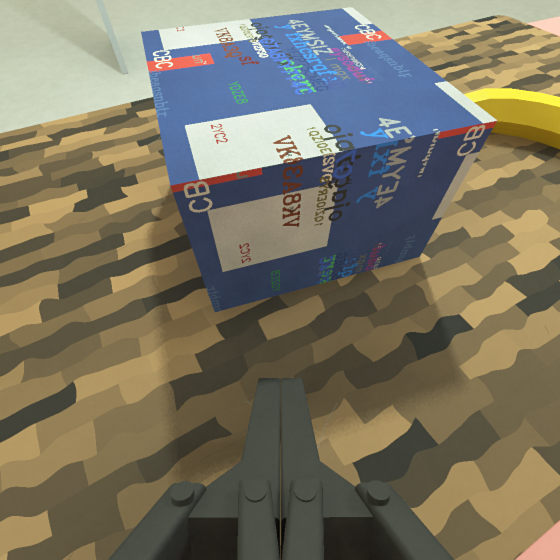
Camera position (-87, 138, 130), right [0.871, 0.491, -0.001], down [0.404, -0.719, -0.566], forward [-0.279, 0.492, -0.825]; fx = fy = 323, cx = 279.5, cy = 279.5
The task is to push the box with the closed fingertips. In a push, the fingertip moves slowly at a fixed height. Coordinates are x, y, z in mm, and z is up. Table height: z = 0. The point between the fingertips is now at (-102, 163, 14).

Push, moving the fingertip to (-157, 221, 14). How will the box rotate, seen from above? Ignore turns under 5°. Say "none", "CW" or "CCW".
CW
